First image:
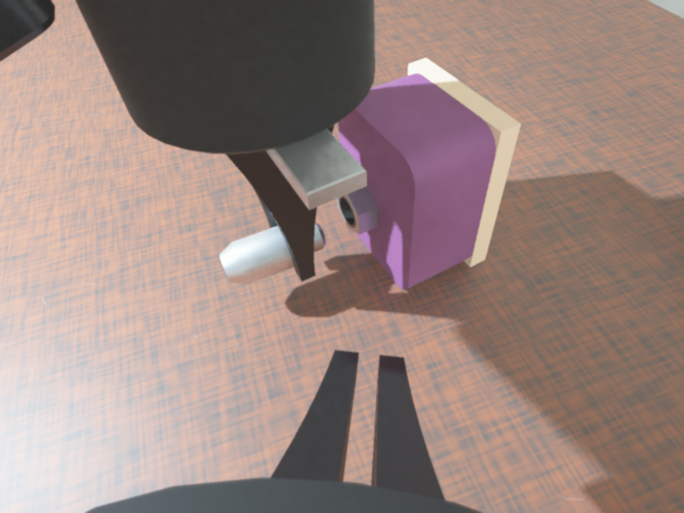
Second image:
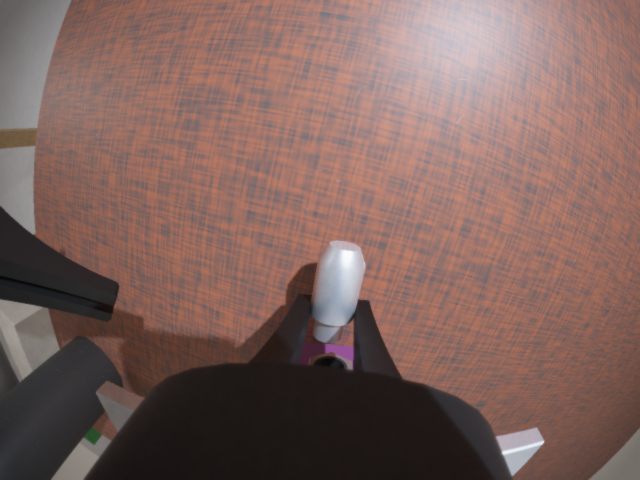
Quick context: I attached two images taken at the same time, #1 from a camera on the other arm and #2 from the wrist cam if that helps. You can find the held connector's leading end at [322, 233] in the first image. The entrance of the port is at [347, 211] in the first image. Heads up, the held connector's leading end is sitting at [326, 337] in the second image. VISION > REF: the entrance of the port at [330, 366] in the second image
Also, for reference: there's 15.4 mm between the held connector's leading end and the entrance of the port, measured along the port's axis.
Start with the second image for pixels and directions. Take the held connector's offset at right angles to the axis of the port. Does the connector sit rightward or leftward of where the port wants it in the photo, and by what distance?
Leftward, 3.5 mm
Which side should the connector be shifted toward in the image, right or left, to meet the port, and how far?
Right, 3.5 mm
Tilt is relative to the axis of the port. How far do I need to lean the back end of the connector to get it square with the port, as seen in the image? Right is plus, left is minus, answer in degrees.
-5°
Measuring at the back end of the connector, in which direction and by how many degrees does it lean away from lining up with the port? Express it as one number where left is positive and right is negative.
-5°
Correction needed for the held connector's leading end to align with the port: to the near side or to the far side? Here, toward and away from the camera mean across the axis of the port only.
near side
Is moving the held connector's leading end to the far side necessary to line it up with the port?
no
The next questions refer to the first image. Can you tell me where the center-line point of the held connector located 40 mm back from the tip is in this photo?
[238, 263]
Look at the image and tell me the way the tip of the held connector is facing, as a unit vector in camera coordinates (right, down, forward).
[0.91, -0.35, 0.22]
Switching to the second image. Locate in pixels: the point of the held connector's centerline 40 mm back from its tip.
[342, 260]
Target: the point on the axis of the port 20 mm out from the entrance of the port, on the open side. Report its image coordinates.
[334, 334]
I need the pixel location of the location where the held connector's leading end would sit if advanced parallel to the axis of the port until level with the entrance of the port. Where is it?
[323, 361]
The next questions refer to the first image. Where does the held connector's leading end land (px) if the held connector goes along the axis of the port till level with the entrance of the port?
[351, 220]
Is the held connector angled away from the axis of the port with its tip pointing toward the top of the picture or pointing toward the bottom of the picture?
down
